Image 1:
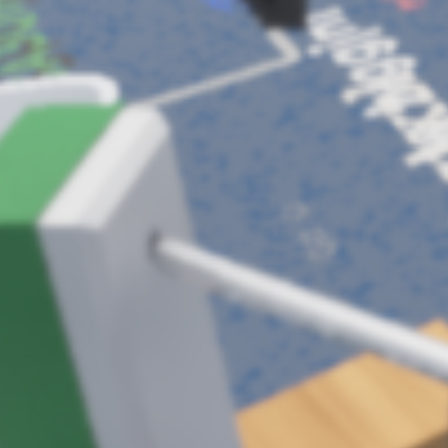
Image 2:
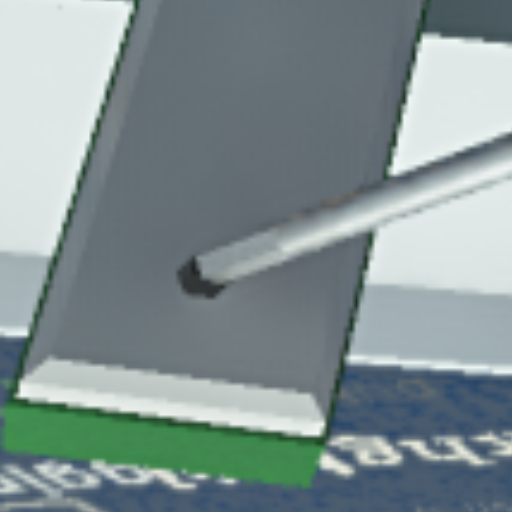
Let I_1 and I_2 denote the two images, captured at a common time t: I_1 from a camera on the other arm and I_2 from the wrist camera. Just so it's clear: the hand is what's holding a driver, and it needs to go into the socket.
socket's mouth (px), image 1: (155, 246)
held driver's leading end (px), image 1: (162, 254)
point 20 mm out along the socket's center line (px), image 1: (345, 243)
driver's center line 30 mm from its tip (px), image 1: (373, 336)
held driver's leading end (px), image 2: (213, 264)
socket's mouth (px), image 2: (204, 275)
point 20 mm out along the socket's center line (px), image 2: (231, 172)
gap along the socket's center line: 1 mm
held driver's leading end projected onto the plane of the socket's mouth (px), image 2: (212, 268)
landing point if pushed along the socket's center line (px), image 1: (154, 254)
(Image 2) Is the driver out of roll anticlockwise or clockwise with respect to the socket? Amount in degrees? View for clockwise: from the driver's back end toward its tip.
Can't tell exactly from this view: probably between 6.0 degrees clockwise and 23.0 degrees anticlockwise. I'd look again from closer, or from another side.
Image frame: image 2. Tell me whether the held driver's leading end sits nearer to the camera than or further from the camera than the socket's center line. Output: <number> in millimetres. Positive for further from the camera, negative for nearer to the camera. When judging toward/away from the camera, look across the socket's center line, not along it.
1
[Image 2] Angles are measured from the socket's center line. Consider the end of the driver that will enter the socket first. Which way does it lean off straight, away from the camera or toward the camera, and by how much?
Away from the camera, 1.6°
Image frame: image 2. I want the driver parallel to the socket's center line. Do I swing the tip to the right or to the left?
right
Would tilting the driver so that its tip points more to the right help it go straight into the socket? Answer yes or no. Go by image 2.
yes
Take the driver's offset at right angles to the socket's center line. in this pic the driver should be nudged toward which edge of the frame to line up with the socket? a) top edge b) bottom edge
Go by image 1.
a
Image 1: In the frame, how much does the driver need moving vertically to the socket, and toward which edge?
1 mm, toward the top edge
